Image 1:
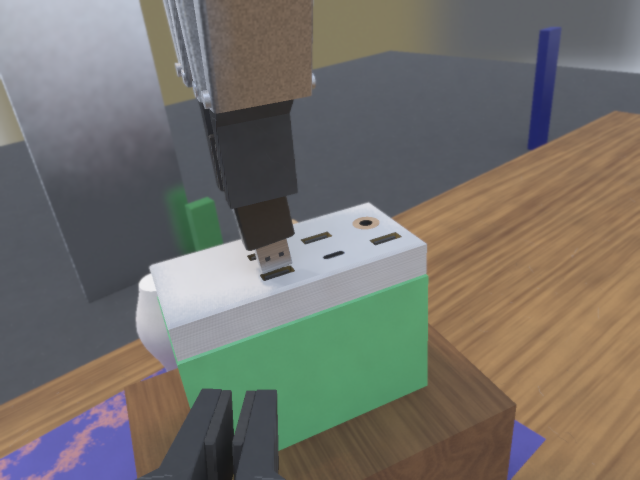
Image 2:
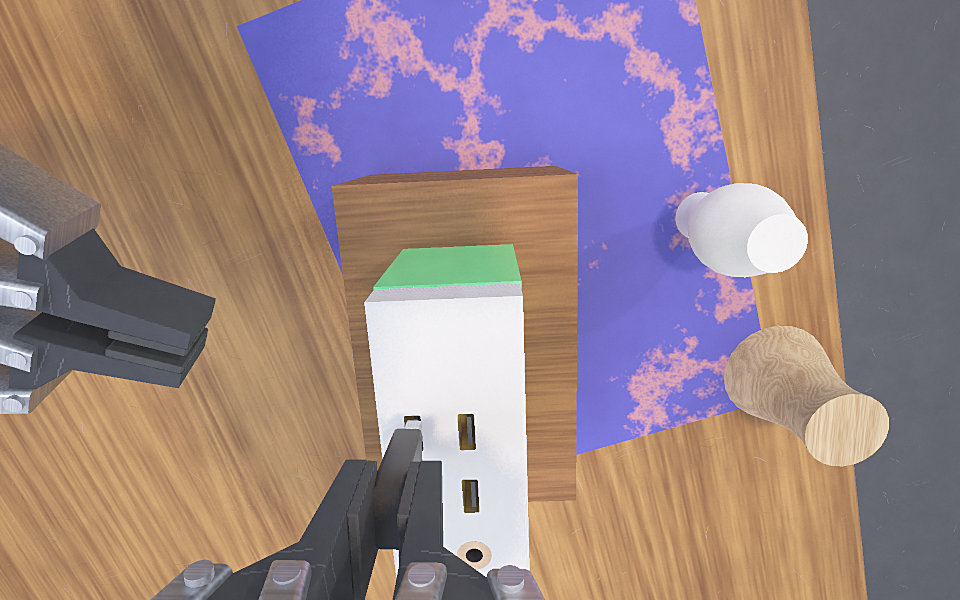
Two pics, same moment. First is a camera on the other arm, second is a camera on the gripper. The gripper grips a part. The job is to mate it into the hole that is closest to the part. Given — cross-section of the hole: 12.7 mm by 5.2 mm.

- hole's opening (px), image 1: [277, 272]
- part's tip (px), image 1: [276, 266]
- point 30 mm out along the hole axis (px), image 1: [265, 200]
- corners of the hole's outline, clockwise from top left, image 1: [259, 274], [290, 264], [295, 271], [263, 281]
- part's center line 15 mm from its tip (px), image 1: [267, 232]
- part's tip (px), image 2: [414, 438]
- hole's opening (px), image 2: [413, 433]
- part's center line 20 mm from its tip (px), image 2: [403, 472]
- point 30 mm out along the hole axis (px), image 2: [397, 496]
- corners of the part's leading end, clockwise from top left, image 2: [407, 420], [421, 420], [422, 456], [407, 456]
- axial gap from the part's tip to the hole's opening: 2.5 mm
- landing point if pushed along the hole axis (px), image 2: [415, 434]
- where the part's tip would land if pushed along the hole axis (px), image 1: [277, 272]

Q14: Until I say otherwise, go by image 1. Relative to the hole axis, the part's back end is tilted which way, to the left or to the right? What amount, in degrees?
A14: 5° left

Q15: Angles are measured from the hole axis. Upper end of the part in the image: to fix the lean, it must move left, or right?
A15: right

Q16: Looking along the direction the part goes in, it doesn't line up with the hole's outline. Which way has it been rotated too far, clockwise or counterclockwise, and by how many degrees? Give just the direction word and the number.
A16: clockwise 3

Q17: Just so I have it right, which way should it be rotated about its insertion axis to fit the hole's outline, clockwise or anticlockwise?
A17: Anticlockwise

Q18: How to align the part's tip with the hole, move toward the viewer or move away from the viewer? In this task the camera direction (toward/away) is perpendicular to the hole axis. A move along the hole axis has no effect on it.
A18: toward

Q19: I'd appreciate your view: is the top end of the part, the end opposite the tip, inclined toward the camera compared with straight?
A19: Yes

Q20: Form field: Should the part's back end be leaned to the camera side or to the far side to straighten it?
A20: The back end should be leaned 2° to the far side.

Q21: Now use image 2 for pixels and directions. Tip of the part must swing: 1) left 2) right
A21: 1

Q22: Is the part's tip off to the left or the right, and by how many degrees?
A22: The right, 2°
